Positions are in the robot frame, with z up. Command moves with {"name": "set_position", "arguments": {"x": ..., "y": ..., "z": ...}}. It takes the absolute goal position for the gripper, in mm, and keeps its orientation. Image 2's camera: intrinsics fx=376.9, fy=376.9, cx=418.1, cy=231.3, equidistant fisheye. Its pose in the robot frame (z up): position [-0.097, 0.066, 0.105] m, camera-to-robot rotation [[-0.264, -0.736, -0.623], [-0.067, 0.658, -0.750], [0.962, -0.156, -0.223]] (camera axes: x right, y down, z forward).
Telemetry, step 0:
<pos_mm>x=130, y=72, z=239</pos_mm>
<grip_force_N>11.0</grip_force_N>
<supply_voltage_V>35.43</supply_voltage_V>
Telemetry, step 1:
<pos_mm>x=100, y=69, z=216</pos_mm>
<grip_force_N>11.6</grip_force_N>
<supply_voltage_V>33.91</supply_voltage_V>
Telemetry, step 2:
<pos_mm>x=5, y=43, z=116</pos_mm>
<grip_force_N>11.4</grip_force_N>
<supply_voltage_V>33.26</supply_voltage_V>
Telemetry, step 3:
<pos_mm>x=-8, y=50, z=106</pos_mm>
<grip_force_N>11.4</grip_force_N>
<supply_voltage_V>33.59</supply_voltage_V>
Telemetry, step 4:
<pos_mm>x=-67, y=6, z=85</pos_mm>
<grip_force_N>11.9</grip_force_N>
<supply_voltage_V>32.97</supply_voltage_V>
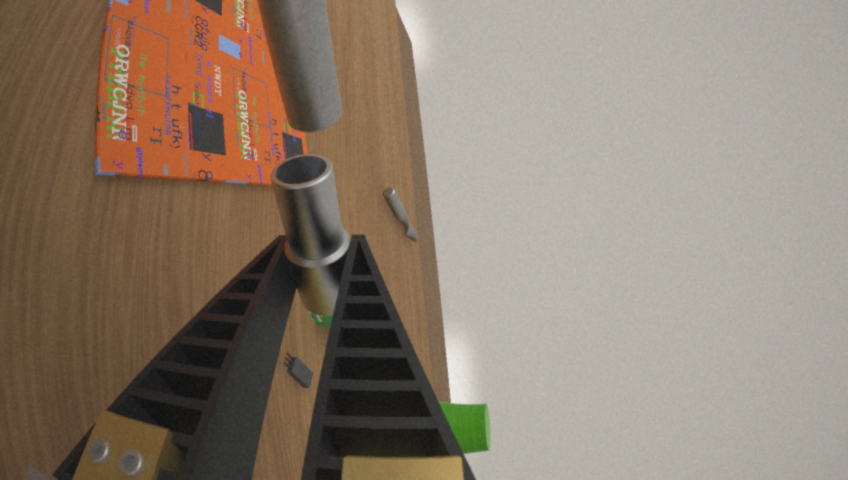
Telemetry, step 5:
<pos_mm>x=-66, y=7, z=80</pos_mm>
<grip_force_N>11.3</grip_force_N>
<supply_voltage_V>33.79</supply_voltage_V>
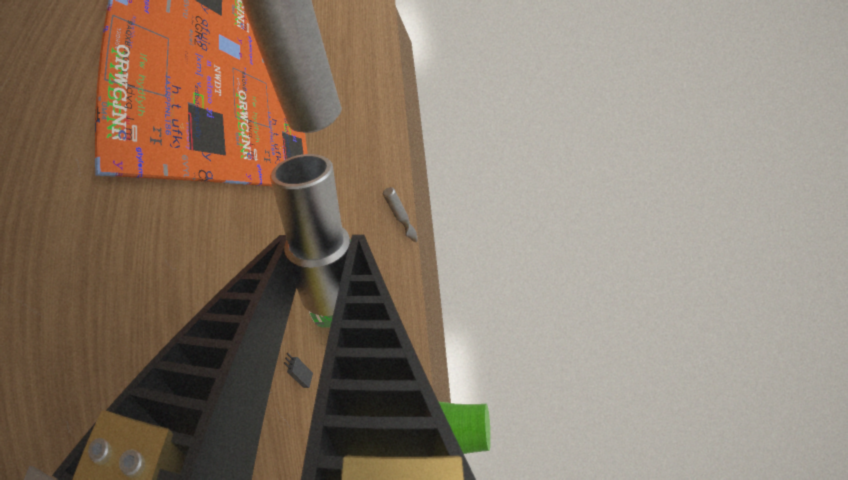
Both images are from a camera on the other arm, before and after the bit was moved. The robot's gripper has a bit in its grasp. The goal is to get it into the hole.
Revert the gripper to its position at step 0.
{"name": "set_position", "arguments": {"x": 130, "y": 72, "z": 239}}
